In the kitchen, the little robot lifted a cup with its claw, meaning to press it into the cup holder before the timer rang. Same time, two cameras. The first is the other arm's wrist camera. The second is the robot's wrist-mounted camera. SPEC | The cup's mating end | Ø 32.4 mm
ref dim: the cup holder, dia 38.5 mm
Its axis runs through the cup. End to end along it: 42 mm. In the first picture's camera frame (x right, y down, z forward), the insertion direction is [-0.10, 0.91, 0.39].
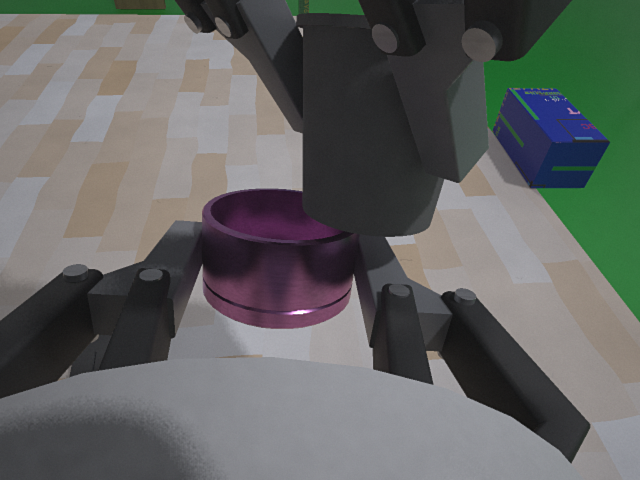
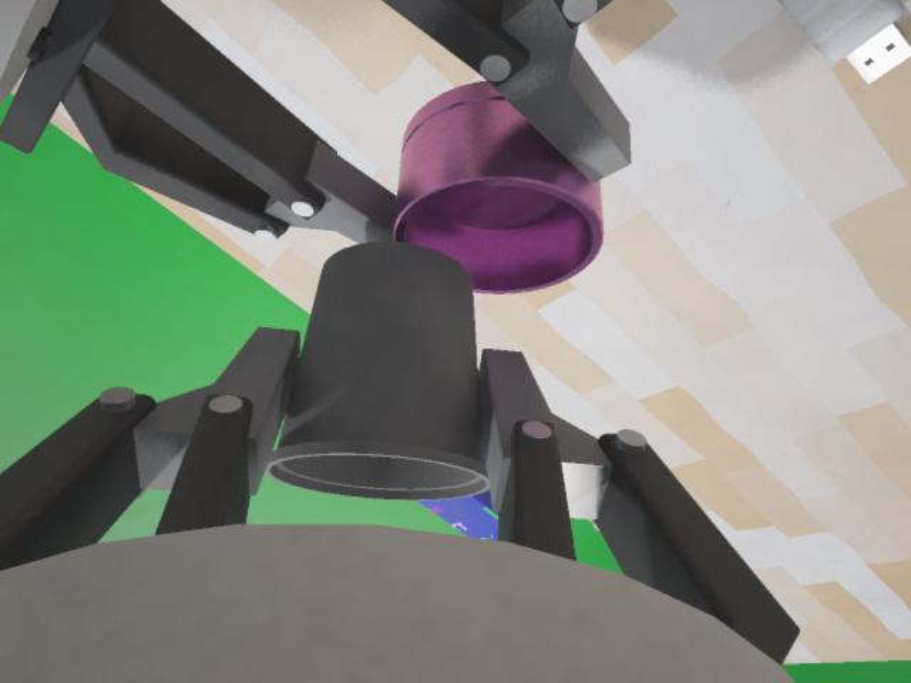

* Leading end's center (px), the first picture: (366, 211)
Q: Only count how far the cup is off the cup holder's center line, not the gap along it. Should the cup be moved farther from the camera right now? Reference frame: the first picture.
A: Yes
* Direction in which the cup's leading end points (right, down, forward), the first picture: [-0.10, 0.91, 0.39]
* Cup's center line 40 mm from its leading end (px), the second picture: (380, 468)
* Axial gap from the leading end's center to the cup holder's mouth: 4.8 mm
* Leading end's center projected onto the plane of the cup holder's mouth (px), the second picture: (399, 264)
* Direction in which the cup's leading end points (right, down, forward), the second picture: [0.04, -0.91, 0.41]
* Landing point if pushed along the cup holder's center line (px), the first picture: (363, 228)
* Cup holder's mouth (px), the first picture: (283, 211)
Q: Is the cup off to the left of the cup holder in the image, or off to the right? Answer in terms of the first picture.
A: It's off to the right.
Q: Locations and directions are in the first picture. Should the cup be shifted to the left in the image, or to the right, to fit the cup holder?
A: It should be shifted to the left.
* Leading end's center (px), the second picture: (397, 283)
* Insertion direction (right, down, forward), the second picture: [0.04, -0.91, 0.41]
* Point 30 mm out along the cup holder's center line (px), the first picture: (291, 96)
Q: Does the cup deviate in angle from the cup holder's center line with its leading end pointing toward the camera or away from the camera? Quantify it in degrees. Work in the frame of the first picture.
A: 0°
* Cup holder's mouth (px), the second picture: (497, 245)
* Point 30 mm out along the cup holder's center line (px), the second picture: (494, 383)
